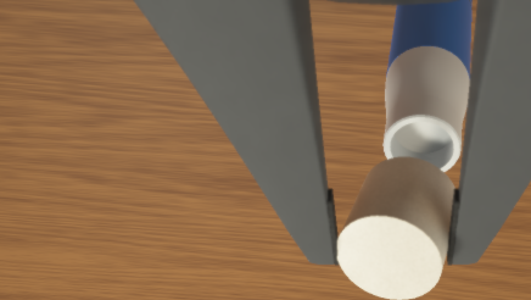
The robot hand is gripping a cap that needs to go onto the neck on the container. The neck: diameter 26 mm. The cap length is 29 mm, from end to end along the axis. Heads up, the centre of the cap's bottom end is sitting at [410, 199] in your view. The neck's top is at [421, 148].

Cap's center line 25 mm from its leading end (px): [391, 251]
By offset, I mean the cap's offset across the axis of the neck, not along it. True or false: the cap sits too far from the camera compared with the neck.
False
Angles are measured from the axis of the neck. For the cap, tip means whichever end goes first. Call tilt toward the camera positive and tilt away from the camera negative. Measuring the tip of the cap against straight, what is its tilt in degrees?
-7°
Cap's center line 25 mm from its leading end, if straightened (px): [404, 261]
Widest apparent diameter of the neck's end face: 75 px
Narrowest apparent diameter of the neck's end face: 59 px
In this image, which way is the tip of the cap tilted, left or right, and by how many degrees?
Right, 9 degrees
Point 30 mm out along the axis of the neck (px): [416, 213]
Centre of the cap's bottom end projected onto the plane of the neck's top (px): [416, 140]
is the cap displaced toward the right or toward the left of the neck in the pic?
toward the left
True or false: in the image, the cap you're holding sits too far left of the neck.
True
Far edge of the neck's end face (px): [419, 176]
